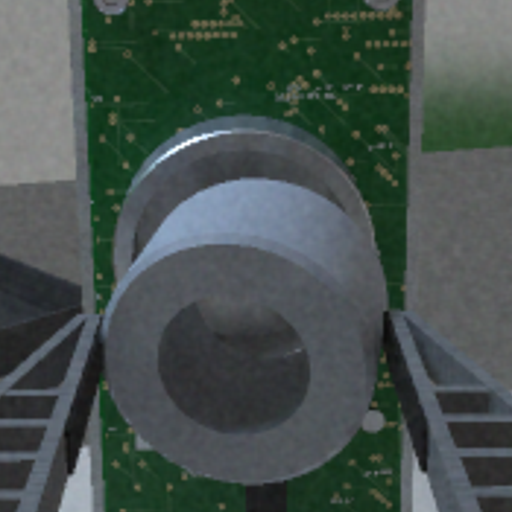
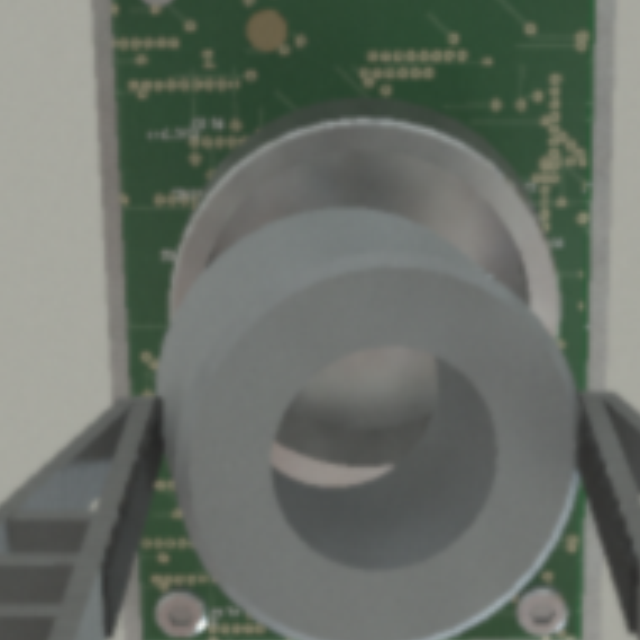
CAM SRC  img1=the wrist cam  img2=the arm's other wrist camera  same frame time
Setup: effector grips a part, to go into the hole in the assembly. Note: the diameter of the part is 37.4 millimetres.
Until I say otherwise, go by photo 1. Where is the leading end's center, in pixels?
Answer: x=262, y=295
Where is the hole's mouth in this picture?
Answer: x=243, y=258
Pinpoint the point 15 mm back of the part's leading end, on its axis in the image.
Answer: x=244, y=339
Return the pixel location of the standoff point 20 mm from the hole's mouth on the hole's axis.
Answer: x=244, y=298
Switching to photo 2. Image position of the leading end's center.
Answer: x=339, y=389
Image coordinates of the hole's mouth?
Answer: x=364, y=312
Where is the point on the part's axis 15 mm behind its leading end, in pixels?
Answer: x=367, y=432
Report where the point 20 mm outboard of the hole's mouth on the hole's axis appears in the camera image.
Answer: x=365, y=373
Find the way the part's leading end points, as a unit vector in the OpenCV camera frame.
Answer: [-0.17, -0.17, 0.97]
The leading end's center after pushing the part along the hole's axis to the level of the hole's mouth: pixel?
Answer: x=341, y=321
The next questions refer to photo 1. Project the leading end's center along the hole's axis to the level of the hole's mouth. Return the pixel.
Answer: x=259, y=252
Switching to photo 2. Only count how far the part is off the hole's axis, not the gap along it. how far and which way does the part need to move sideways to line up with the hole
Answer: 2.7 mm right
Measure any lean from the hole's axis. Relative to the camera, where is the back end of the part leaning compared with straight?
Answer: Toward the camera
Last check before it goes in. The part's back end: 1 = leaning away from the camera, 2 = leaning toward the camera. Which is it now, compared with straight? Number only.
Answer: 2
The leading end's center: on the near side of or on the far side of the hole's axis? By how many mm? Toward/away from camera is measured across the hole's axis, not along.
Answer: 1.1 mm to the far side
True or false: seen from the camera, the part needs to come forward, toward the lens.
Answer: True
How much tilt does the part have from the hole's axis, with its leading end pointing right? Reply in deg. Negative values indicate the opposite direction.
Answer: -11
